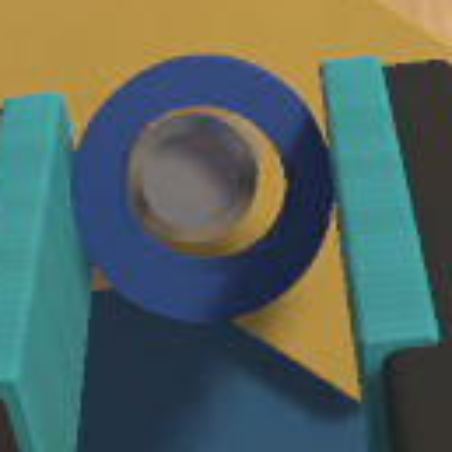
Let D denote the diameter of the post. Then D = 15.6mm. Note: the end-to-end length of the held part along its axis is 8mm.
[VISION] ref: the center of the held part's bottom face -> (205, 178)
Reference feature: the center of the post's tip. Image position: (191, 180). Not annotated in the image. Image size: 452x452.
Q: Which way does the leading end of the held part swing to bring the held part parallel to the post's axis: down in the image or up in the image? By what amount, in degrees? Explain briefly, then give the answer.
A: Leading end at (205, 178)
10 mm back along its center line: (200, 194)
If it were straight, that would be at (199, 194)
The difference has a component of 0.0 px up in the image
At about 9.13 px/mm, that's 0.0 / 9.13 = 0.0 mm
Its back end leans asin(0.0 / 10) = 0° that way
Answer: 0°
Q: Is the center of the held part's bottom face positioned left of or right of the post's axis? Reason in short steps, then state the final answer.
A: Leading end at (205, 178), post at (191, 180)
Gap along the axis ≈ 1.4 mm
Pushed straight on, it lands at (206, 176)
Its miss has a component of 15.0 px right
Scale that way ≈ 8.46 px/mm
Offset = 15.0 / 8.46 = 1.8 mm
Answer: right
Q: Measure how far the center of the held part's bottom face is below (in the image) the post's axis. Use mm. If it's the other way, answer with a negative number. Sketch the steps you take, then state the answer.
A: Leading end at (205, 178), post at (191, 180)
Gap along the axis ≈ 1.4 mm
Pushed straight on, it lands at (206, 176)
Its miss has a component of 4.3 px up in the image
Scale that way ≈ 8.45 px/mm
Offset = 4.3 / 8.45 = 0.5 mm
Answer: -0.5
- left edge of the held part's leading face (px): (81, 177)
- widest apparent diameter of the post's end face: 98 px
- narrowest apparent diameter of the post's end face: 96 px
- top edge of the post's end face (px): (191, 131)
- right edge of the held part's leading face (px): (331, 179)
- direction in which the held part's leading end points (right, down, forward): [0.05, -0.02, 1.00]
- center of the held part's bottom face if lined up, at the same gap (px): (190, 182)
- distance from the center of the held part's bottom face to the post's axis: 1.8 mm
